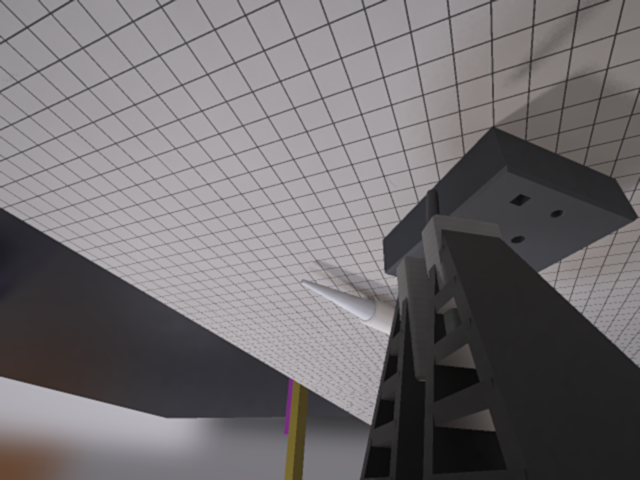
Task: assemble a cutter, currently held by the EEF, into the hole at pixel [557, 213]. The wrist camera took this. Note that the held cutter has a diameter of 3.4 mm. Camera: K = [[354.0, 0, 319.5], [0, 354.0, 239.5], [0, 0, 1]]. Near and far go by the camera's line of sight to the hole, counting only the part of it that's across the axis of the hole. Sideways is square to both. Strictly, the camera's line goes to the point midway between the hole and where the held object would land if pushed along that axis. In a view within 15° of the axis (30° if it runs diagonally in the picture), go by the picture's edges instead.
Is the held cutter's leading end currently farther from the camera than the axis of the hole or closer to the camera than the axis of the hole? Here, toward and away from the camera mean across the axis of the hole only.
Closer
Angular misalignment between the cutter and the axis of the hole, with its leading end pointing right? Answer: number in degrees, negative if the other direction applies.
-1.4
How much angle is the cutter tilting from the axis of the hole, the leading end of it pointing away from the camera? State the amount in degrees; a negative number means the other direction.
23.6
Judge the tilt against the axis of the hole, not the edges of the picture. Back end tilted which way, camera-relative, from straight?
Toward the camera.
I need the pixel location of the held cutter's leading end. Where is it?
(432, 193)
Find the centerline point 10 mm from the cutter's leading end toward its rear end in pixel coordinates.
(432, 209)
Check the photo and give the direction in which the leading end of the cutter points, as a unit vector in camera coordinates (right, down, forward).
[0.24, -0.53, 0.81]
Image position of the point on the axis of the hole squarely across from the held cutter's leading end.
(560, 221)
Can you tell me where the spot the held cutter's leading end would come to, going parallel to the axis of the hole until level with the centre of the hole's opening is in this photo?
(430, 186)
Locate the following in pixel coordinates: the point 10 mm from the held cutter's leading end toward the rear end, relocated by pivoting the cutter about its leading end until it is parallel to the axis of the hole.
(436, 220)
